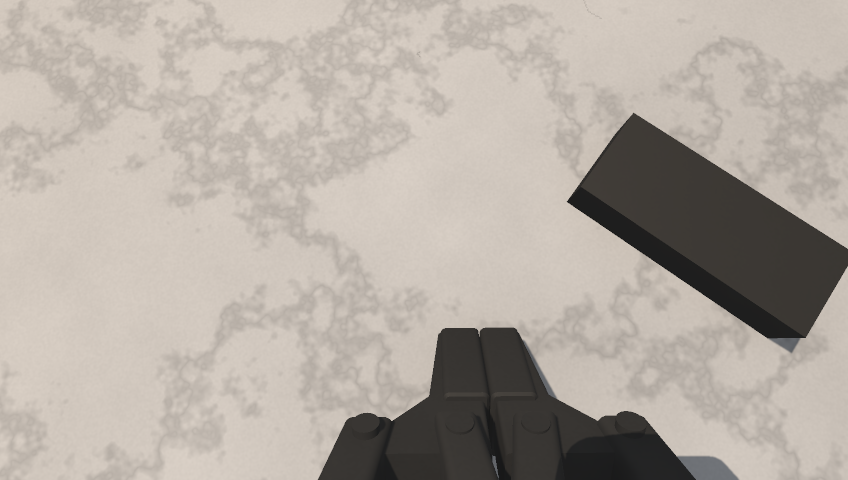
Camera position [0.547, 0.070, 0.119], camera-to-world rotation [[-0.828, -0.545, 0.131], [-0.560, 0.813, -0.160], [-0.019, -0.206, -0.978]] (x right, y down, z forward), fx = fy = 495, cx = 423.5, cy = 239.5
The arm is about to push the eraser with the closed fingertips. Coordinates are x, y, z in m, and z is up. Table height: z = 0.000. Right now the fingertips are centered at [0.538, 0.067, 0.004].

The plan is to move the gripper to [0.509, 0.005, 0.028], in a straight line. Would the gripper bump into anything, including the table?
No.

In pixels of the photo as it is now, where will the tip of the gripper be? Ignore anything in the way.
[788, 169]
